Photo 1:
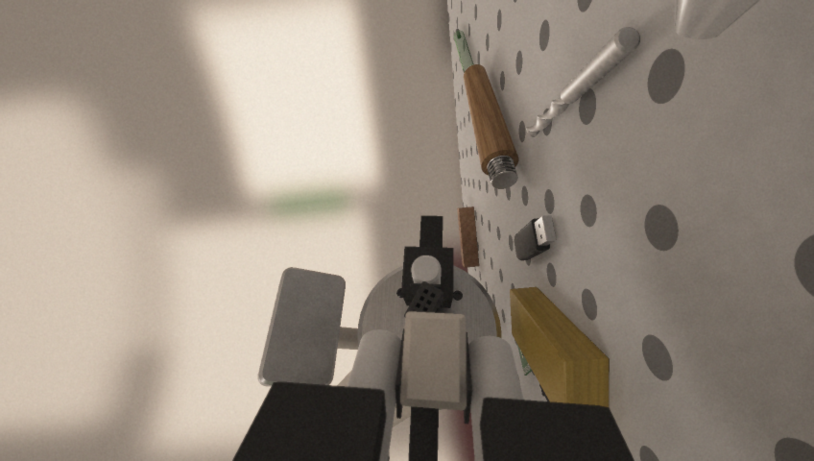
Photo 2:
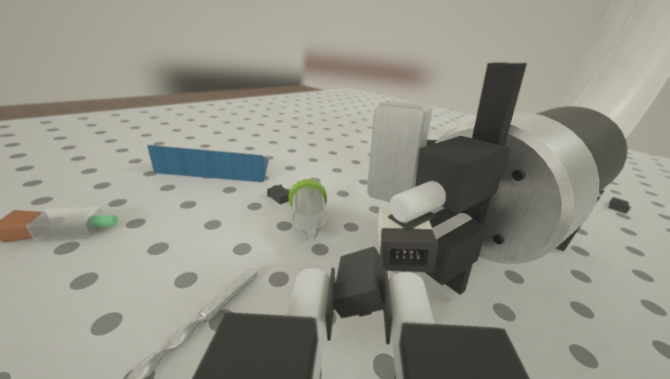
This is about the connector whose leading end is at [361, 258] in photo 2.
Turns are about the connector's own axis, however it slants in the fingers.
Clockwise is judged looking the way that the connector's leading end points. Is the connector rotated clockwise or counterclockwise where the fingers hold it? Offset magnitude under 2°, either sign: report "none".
Counterclockwise
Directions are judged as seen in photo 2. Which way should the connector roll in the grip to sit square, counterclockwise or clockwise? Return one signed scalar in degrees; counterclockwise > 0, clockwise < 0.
-27
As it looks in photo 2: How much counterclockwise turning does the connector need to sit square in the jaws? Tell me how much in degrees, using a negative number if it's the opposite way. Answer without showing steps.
-27
